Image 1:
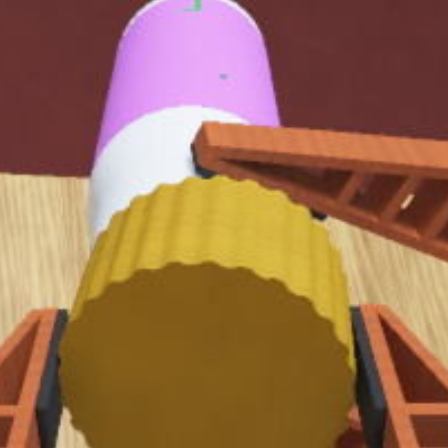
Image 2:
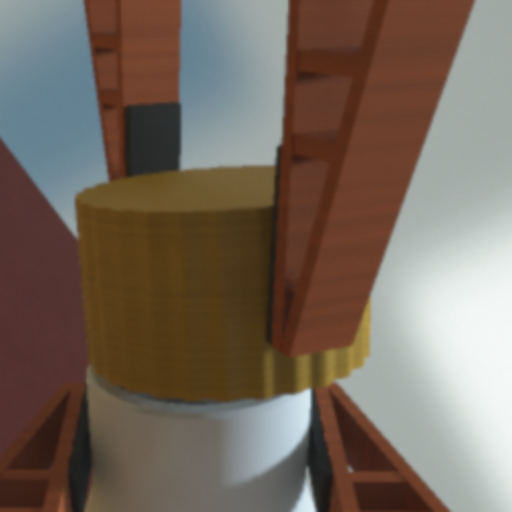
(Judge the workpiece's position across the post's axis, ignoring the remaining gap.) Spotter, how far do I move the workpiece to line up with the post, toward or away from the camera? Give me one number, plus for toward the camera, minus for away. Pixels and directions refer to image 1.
-3 mm
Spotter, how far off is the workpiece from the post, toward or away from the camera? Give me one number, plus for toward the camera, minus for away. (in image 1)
+3 mm
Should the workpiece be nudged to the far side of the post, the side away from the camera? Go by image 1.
Yes
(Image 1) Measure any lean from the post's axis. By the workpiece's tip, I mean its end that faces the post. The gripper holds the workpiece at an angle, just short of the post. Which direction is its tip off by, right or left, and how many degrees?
Right, 5 degrees
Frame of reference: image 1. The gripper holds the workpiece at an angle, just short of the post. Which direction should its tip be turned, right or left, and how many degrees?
Left, 5 degrees
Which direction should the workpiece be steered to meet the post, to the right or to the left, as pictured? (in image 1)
It should be steered to the left.
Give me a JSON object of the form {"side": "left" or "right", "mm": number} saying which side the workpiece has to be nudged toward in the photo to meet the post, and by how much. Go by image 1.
{"side": "left", "mm": 4}
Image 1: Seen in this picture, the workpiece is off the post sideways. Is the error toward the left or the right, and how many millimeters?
Toward the right, 4 mm
